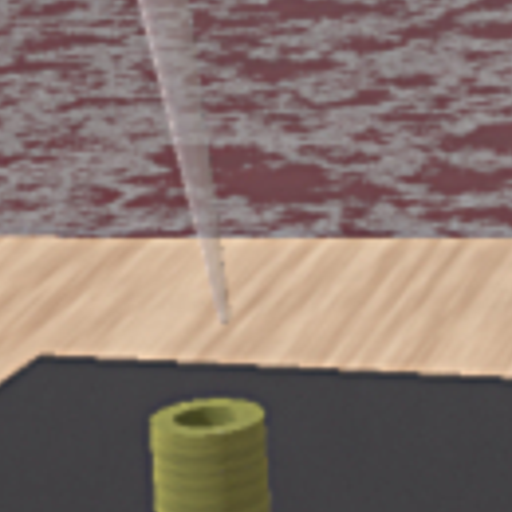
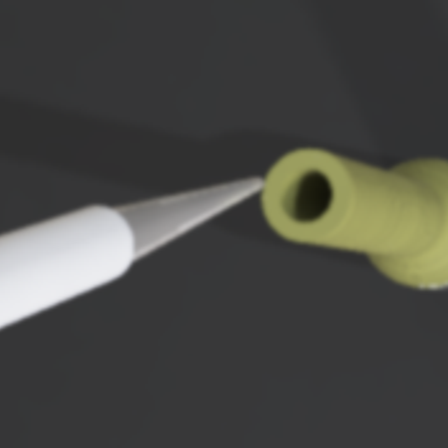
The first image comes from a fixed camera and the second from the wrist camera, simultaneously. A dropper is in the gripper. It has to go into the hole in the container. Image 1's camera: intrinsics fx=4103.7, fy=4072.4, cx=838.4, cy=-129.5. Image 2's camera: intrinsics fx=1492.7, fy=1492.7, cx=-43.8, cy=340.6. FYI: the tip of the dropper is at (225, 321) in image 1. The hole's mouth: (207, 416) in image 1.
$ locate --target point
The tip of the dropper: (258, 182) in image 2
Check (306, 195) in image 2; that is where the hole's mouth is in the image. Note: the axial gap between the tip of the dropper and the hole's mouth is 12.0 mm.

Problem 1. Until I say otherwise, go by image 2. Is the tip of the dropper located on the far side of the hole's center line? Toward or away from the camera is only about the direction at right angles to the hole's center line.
Yes
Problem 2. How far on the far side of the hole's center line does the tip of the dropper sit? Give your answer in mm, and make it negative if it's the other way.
3.0
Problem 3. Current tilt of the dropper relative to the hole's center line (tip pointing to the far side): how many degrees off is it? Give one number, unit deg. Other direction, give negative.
4
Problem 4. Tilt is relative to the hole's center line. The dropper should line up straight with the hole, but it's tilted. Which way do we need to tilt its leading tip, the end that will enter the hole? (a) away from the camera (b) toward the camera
b
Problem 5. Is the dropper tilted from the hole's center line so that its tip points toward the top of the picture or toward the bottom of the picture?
Up
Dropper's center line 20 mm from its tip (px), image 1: (195, 163)
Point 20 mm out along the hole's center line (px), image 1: (197, 262)
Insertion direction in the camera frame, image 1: [0.03, 0.98, 0.19]
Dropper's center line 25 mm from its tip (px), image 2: (189, 208)
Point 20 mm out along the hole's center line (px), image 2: (256, 183)
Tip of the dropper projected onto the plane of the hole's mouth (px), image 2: (288, 189)
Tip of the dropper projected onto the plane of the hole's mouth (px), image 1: (231, 413)
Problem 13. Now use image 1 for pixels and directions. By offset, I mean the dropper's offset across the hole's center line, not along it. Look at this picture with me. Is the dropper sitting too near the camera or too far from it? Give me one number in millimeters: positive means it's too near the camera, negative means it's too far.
-0.6 mm
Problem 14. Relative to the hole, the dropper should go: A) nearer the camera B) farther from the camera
A
